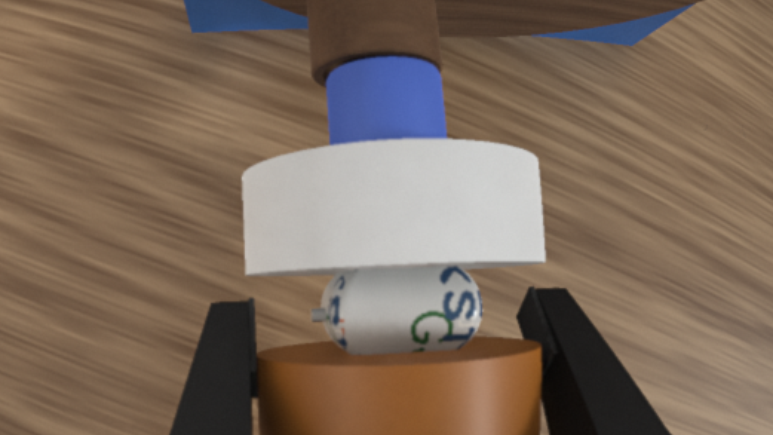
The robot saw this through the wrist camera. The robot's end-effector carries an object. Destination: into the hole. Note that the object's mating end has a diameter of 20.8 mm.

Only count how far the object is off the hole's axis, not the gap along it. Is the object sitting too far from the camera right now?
No
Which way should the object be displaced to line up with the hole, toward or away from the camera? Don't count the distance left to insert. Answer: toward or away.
away
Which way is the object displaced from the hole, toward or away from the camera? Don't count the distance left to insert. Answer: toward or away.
toward
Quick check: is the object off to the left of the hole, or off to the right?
It's off to the right.
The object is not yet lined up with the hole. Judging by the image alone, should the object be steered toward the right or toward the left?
Toward the left
